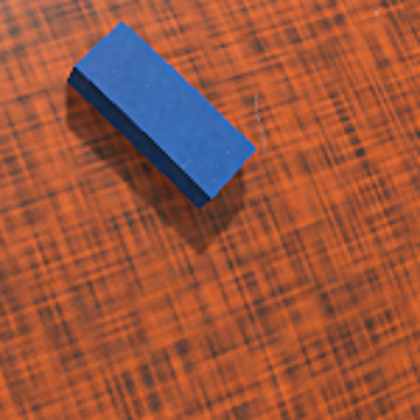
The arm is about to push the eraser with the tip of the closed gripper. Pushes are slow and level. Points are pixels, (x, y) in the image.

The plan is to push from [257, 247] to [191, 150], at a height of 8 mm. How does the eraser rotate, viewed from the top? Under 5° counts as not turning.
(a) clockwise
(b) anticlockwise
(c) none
c
